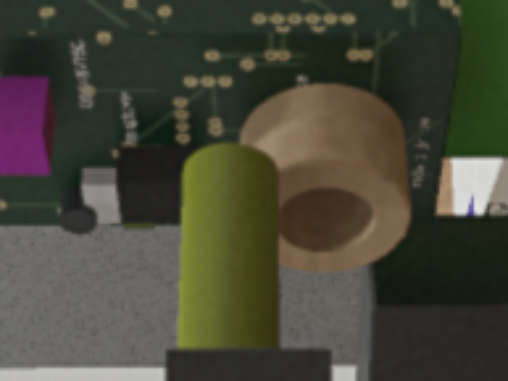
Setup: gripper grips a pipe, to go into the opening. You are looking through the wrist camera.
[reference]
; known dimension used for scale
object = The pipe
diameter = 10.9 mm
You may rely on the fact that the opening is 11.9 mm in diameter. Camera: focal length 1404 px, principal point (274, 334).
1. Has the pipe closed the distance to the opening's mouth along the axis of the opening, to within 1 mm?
Yes
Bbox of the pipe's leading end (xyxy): [183, 143, 278, 201]
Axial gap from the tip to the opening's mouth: 1 mm
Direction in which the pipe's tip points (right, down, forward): [0.00, -0.86, 0.51]
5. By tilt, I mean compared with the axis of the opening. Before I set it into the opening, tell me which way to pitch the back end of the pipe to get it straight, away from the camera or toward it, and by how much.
Toward the camera by 5°
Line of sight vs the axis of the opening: 49°
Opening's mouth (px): (325, 221)
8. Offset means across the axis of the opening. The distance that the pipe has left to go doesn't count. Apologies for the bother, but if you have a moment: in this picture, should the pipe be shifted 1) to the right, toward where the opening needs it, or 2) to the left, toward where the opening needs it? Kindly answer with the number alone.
1
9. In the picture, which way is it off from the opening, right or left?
left
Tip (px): (231, 173)
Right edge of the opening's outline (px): (375, 220)
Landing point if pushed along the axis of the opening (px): (231, 169)
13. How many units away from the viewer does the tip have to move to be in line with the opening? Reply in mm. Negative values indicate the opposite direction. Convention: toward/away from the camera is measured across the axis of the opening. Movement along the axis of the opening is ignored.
9
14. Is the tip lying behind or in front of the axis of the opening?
In front
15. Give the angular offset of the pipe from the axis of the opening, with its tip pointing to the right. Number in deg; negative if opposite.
0
